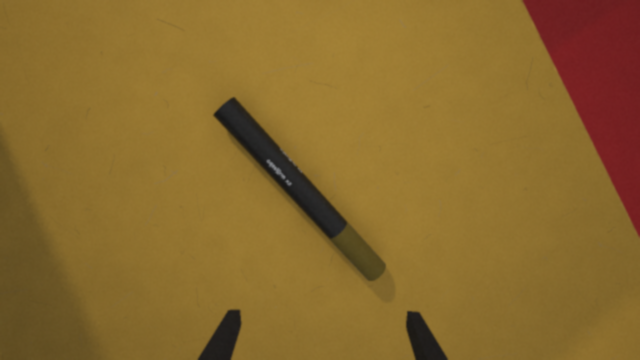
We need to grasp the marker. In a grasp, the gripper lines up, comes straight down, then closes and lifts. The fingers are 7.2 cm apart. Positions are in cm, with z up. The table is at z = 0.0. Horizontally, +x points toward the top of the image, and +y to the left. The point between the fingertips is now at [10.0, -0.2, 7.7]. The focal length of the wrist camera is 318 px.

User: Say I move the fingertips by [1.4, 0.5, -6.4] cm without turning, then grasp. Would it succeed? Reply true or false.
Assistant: false

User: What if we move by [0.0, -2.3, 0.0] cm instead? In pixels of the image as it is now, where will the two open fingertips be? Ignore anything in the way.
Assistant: [292, 317] and [459, 318]

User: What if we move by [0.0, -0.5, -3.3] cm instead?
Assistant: [266, 272] and [401, 274]

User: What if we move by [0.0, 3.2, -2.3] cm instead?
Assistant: [190, 282] and [332, 284]

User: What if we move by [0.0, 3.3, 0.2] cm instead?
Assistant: [162, 319] and [329, 321]
